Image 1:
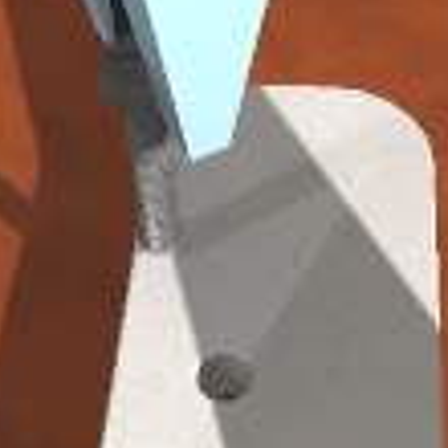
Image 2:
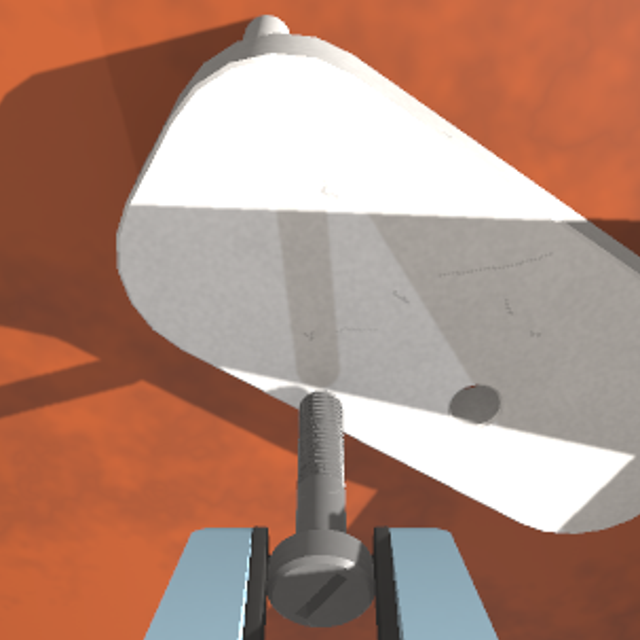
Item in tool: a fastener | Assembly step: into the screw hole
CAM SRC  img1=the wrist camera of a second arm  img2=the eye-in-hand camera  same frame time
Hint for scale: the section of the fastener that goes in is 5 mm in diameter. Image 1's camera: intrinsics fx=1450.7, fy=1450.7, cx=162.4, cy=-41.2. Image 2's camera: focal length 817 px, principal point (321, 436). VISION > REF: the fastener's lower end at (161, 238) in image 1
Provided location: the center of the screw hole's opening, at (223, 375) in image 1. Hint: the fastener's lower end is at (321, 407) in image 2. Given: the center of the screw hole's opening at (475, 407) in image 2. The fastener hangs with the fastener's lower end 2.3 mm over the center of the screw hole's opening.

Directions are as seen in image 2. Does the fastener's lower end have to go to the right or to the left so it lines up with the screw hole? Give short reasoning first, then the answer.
Tip at (321, 407), screw hole at (475, 407)
Gap along the axis ≈ 2.3 mm
Pushed straight in, it lands at (321, 395)
Its miss has a component of 151.8 px to the left
Scale that way ≈ 8.61 px/mm
Offset = 151.8 / 8.61 = 17.6 mm
Answer: right
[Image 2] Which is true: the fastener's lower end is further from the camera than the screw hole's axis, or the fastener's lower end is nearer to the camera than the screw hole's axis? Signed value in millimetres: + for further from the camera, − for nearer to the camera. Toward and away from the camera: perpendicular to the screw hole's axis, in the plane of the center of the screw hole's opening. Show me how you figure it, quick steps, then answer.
Image 2: tip at (321, 407), screw hole at (475, 407)
Image 1: tip at (161, 238), screw hole at (223, 375)
Let g be the gap along the axis, d the offset away from image 2's camera, and s the offset to the right in image 2
s ≈ -17.6 mm
In image 2 it looks -4.2 mm out along the axis: 0.62 g + 0.78 d + 0.12 s = -4.2
In image 1 it looks 15.3 mm out along the axis: 0.58 g - 0.45 d - 0.67 s = 15.3
Solving: g = 2.5 mm, d = -4.6 mm
Answer: -4.6
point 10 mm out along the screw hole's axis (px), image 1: (219, 314)
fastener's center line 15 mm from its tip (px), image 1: (152, 145)
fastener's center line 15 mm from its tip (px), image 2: (321, 497)
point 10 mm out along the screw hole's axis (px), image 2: (489, 462)
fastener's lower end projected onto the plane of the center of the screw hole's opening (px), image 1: (162, 251)
